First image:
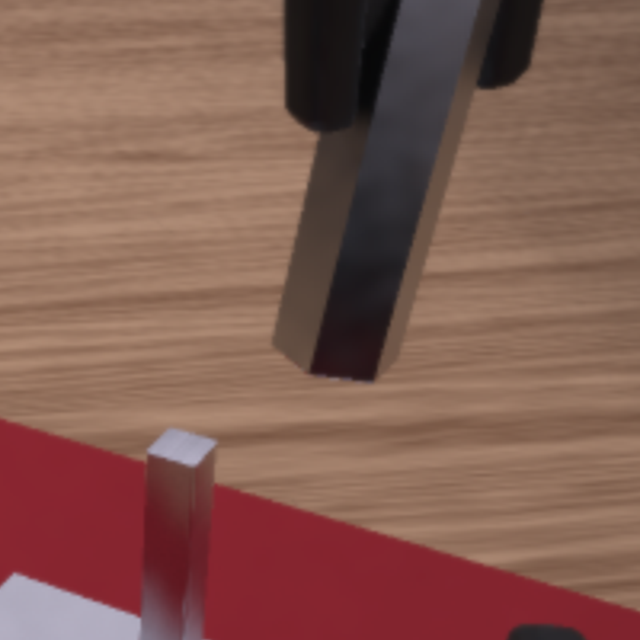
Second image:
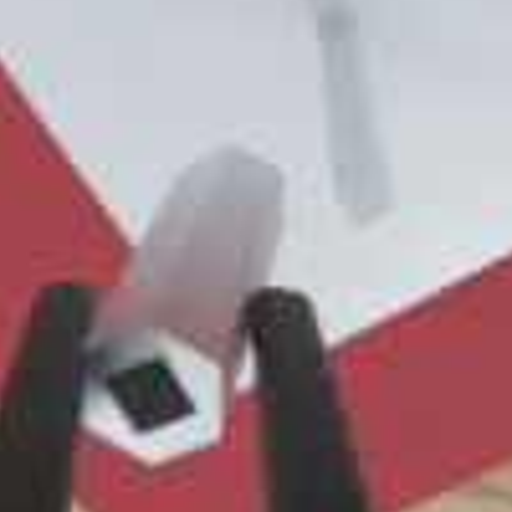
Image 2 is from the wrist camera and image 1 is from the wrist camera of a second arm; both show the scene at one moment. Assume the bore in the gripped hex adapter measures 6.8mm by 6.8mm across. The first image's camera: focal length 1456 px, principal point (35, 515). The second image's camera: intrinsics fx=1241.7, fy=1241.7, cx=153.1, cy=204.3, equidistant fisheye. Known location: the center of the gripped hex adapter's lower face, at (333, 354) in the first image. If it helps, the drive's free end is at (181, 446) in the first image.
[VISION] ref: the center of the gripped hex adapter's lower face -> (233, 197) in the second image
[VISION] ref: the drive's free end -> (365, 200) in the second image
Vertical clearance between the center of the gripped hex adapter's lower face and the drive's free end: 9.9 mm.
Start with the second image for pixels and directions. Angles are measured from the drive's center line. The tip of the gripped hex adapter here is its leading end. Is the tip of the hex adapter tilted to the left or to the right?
The tip is tilted to the right.
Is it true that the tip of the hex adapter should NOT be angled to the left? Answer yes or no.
no
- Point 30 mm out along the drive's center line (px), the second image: (381, 312)
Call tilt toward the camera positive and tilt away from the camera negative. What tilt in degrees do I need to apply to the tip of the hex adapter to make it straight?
+3°
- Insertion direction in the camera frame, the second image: [0.09, -0.42, 0.90]
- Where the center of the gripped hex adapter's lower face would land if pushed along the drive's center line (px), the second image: (236, 166)
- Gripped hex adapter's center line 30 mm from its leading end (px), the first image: (399, 98)
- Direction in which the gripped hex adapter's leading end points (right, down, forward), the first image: [-0.12, 0.83, 0.55]
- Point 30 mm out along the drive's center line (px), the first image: (195, 206)
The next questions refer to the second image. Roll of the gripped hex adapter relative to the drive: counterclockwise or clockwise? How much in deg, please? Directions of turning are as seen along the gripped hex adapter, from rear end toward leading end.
Clockwise, 2°
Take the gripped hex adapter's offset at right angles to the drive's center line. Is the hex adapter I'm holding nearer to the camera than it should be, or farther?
It's nearer than it should be.
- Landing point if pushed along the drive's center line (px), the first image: (324, 428)
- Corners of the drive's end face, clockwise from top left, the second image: (332, 192), (374, 170), (397, 207), (355, 230)
